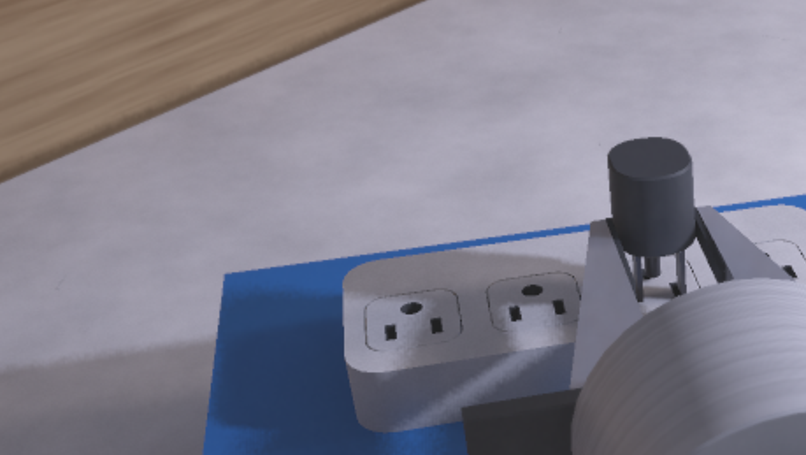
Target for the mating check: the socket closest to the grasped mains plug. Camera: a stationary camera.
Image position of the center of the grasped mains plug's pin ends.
(657, 285)
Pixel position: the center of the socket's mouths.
(652, 283)
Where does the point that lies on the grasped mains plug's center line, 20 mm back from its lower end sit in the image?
(653, 226)
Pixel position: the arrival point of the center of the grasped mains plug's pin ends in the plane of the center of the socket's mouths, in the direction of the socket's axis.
(657, 288)
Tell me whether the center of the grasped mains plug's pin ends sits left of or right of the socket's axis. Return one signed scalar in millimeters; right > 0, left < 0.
1.4
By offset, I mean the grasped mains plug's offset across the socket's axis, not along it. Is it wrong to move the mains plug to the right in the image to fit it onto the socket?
Yes
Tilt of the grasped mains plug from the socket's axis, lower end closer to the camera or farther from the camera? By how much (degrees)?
0°
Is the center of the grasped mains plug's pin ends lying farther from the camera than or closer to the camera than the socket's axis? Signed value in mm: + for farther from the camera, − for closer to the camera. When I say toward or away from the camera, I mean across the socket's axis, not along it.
-3.0
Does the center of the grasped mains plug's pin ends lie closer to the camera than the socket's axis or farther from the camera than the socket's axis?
Closer
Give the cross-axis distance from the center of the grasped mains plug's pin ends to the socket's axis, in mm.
3.3
